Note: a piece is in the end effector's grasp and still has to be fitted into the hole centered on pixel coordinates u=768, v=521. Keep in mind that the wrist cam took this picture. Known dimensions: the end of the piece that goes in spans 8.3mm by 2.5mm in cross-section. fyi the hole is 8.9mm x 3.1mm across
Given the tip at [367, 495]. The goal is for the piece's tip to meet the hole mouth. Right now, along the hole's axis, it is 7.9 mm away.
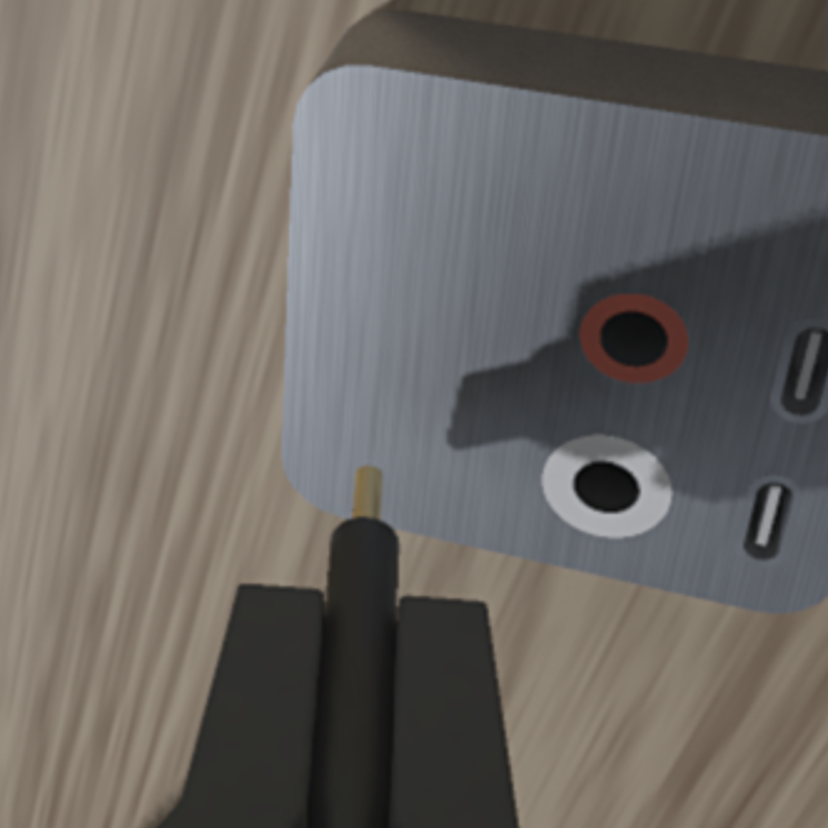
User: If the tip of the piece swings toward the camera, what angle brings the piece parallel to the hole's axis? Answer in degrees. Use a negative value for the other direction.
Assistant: -6.1
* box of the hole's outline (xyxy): [743, 482, 793, 560]
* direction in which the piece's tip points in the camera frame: [0.10, -0.64, 0.76]
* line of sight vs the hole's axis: 39.1°
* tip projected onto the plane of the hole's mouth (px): [388, 443]
